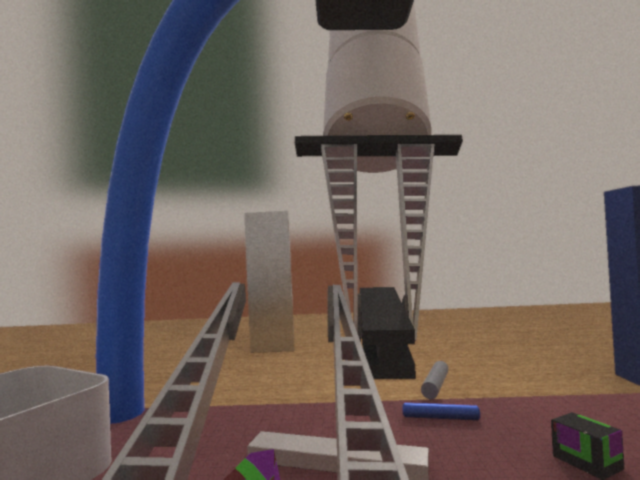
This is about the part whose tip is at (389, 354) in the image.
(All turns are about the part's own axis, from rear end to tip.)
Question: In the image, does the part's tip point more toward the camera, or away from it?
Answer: Toward

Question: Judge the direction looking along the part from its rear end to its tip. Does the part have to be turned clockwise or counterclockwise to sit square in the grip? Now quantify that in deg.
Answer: Counterclockwise, 3 degrees
